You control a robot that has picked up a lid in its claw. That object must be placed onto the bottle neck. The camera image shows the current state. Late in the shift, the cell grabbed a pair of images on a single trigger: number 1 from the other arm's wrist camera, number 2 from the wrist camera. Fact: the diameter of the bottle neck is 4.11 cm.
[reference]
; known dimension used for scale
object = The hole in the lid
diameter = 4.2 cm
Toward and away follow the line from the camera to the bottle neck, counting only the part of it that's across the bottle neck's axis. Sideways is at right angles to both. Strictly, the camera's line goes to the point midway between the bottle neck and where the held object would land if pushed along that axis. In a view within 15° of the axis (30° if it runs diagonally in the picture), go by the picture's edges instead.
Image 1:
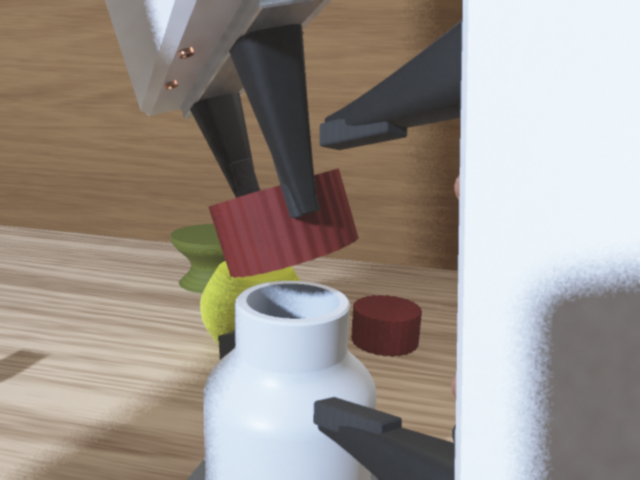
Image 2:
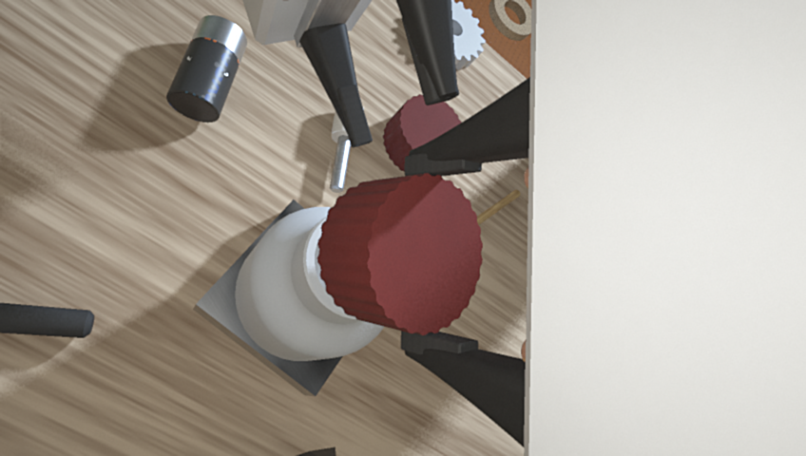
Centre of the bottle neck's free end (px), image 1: (293, 299)
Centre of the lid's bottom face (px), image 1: (294, 255)
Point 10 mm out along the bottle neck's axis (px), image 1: (293, 273)
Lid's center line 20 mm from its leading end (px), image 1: (278, 200)
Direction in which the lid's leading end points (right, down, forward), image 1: [0.28, 0.95, 0.12]
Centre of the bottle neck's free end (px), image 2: (359, 261)
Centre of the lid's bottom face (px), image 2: (378, 250)
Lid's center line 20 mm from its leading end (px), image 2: (420, 253)
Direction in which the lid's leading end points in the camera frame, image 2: [-0.66, 0.00, 0.75]
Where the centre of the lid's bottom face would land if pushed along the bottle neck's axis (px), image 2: (359, 261)
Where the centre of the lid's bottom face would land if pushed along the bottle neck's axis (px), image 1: (293, 299)

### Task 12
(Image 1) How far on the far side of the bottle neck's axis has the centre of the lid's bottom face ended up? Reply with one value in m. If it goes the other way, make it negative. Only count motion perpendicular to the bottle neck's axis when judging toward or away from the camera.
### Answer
0.000

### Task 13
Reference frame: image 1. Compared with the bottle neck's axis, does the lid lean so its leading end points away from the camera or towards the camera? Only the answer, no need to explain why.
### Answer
Towards

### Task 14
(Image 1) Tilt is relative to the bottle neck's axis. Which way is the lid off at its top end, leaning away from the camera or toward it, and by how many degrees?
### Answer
Away from the camera, 10°

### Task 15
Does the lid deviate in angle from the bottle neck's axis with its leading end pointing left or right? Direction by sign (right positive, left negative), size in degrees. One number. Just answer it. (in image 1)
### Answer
18
